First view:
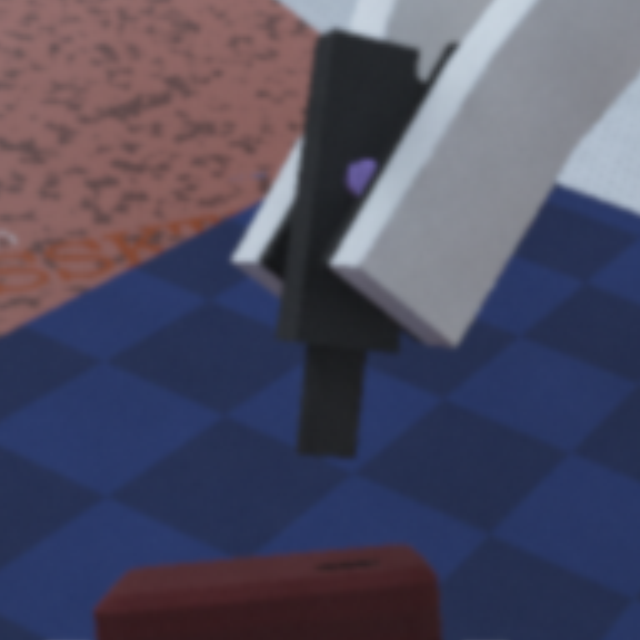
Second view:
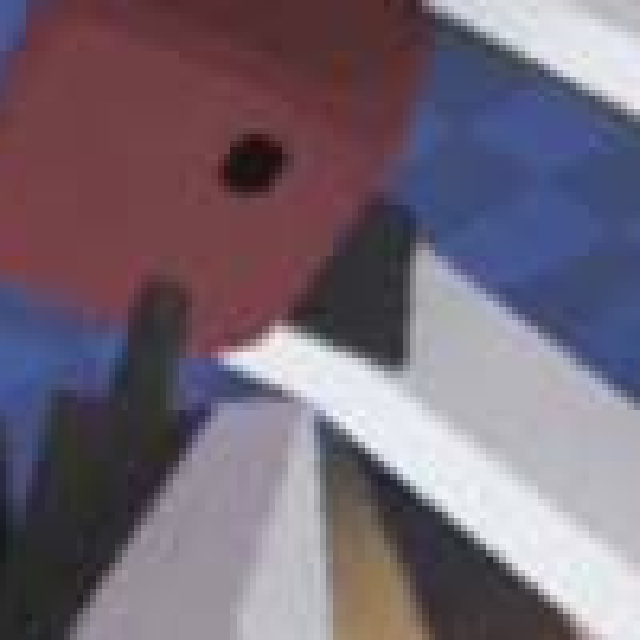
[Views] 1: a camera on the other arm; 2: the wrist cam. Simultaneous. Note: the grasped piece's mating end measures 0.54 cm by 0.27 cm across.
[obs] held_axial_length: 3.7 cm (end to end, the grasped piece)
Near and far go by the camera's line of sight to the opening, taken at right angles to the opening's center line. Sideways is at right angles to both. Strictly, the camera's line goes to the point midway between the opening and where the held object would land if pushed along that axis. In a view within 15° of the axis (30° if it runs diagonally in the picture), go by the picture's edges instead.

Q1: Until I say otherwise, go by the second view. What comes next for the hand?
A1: Tilt the grasped piece's tail end 3° to the left and 9° away from the viewer, pivoting on its tip. Twist it 15° clockwise, as seen from its tail end. Shift the grasped piece 2.0 mm to the right and 0.8 mm toward the viewer. Then guide it straight in.
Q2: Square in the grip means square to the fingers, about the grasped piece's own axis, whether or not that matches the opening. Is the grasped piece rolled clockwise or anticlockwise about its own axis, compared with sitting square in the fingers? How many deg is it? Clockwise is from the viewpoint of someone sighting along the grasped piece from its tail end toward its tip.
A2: clockwise, 17°
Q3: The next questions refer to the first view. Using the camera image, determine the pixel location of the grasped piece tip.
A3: (325, 456)
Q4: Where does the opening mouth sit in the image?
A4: (347, 565)
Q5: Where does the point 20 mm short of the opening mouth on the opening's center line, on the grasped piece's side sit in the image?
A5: (331, 341)
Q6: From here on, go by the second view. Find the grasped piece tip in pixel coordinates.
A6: (162, 311)
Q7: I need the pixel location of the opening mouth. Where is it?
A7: (252, 165)
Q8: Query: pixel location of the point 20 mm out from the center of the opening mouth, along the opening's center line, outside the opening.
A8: (146, 487)
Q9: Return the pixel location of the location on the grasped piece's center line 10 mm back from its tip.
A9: (120, 465)
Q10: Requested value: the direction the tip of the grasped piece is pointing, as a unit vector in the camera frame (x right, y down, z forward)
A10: [-0.02, -0.64, 0.77]
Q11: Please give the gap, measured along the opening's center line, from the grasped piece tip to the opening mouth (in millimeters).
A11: 9.8 mm
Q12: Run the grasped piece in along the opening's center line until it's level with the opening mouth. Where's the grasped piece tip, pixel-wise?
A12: (213, 163)
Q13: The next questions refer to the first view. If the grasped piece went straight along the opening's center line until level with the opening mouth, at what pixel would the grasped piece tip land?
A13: (333, 563)
